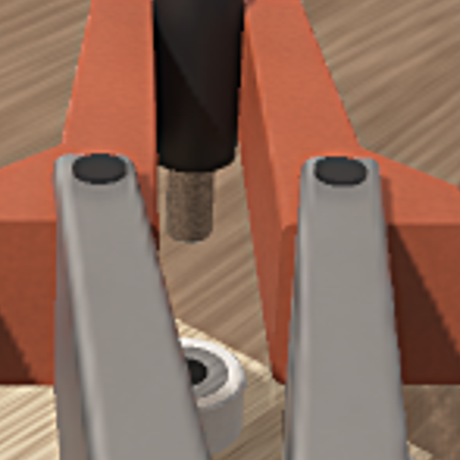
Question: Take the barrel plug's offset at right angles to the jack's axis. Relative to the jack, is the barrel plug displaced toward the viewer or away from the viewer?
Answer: Toward the viewer

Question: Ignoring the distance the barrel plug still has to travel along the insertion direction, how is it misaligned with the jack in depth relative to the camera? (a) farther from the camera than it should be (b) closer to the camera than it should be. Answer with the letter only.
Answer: b
